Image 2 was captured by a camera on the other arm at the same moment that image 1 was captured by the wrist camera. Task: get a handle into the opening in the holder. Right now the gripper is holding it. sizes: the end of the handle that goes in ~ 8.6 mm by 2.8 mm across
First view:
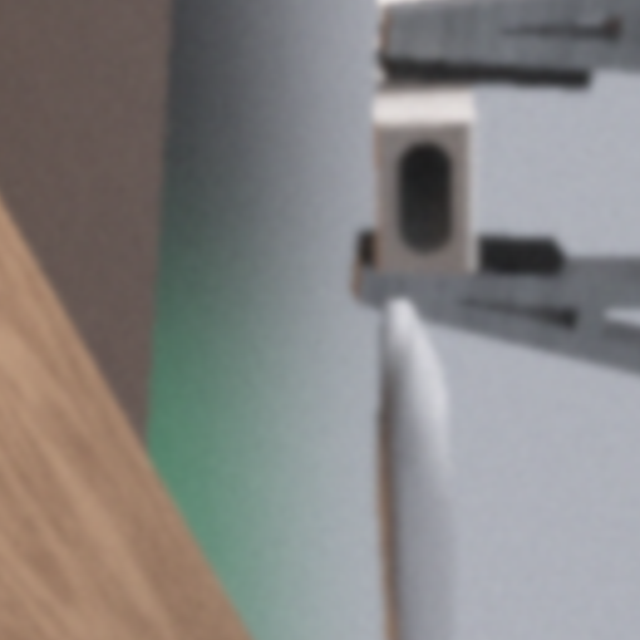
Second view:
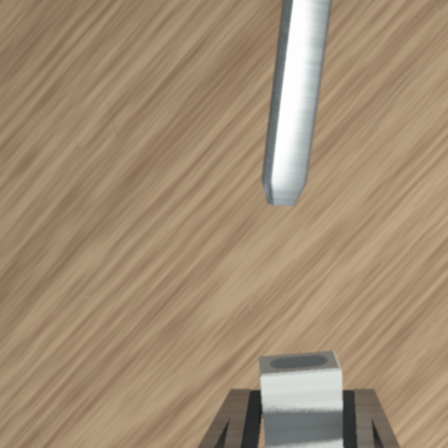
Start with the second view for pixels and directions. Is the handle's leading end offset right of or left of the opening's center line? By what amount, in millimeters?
Left, 2 mm

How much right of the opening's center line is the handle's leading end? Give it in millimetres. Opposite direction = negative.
-2

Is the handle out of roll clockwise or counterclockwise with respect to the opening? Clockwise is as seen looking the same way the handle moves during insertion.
Counterclockwise

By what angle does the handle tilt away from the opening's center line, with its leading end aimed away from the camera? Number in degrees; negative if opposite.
-0.2

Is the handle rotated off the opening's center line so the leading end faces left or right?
Left

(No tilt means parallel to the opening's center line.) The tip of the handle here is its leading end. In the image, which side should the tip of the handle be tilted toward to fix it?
Right

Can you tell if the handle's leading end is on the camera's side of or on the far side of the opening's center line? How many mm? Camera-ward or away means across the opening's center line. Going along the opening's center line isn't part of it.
Far side, 1 mm

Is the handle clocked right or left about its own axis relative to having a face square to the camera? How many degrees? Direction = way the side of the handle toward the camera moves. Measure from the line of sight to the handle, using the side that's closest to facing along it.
Right, 29.0°
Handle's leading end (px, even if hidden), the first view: (411, 337)
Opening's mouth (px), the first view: (425, 198)
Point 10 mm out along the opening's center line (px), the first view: (425, 236)
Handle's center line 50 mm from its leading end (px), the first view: (415, 491)
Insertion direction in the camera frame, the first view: [0.02, -0.49, 0.87]
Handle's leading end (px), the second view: (281, 204)
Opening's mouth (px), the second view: (298, 361)
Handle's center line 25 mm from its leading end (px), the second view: (301, 50)
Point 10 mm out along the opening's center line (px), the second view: (296, 312)
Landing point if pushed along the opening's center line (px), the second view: (289, 360)
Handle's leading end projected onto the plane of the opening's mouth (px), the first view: (412, 215)

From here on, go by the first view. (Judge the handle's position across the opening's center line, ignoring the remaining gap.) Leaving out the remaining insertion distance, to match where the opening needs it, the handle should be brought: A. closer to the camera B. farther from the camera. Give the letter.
A

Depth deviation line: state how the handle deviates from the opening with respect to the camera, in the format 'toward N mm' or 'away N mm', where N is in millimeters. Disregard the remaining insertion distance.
away 2 mm
